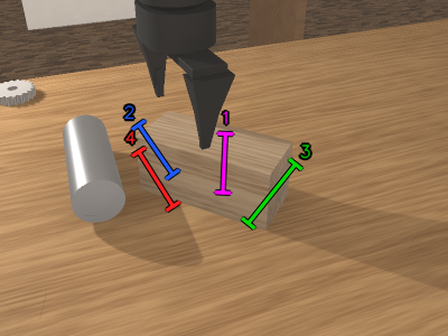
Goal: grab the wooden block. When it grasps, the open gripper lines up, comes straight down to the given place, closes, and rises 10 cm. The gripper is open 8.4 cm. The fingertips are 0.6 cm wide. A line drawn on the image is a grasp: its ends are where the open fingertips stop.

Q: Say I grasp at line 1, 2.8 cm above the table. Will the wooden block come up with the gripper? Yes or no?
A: Yes
